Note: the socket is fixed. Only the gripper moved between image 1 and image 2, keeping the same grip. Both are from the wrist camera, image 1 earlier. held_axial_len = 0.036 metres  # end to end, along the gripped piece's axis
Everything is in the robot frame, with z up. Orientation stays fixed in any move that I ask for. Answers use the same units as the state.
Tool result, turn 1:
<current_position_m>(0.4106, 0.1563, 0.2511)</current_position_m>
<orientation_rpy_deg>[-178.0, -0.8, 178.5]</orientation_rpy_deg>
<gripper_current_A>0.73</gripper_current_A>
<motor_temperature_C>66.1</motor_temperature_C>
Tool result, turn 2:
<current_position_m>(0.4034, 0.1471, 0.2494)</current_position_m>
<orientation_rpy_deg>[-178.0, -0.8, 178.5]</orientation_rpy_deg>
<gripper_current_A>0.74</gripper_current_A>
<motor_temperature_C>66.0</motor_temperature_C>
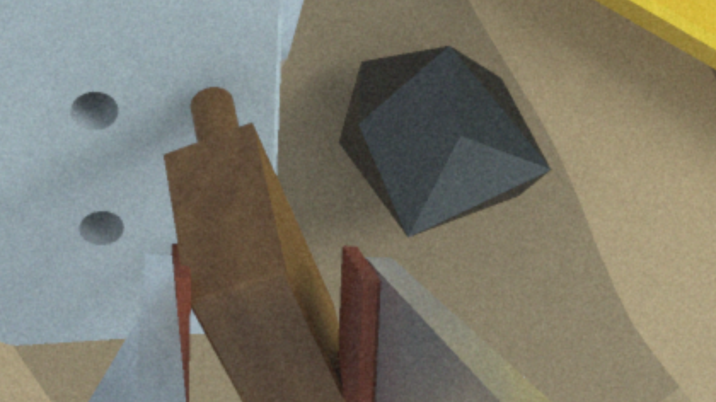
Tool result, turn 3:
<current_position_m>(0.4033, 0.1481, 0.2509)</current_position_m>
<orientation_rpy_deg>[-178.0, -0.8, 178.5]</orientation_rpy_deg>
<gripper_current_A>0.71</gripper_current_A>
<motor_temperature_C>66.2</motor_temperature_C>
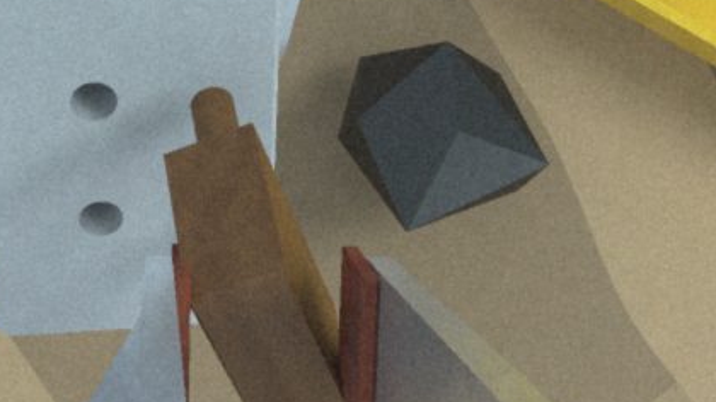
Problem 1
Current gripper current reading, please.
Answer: 0.71 A
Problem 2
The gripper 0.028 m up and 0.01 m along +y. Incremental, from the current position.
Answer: (0.0000, 0.0100, 0.0280)
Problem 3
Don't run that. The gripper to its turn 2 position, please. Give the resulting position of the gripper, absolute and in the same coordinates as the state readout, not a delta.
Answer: (0.4034, 0.1471, 0.2494)
